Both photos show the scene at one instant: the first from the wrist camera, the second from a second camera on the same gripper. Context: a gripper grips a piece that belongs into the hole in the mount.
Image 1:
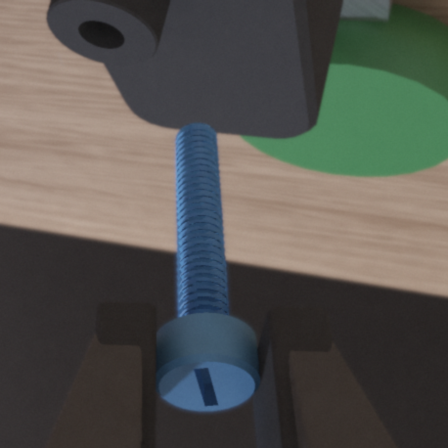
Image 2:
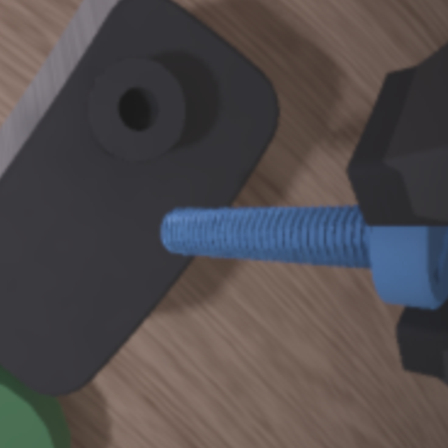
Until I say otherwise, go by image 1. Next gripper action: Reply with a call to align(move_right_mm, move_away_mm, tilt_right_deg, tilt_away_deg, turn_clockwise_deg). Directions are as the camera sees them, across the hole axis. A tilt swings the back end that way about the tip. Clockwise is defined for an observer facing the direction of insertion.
align(-21.7, -6.7, -9, 27, 0)
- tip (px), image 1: (196, 138)
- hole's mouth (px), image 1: (101, 35)
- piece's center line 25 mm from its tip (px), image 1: (200, 237)
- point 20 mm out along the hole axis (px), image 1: (72, 135)
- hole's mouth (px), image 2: (138, 108)
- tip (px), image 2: (175, 230)
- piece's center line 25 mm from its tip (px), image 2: (278, 234)
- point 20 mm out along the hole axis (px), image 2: (158, 101)
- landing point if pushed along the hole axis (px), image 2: (163, 222)
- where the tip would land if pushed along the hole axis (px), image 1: (209, 84)
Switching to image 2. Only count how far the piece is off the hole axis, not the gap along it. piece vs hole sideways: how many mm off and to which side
5.9 mm, right
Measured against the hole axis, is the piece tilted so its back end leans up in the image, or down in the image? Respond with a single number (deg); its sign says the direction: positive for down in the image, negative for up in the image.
-7
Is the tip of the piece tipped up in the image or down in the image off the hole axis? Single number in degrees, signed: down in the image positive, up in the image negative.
7
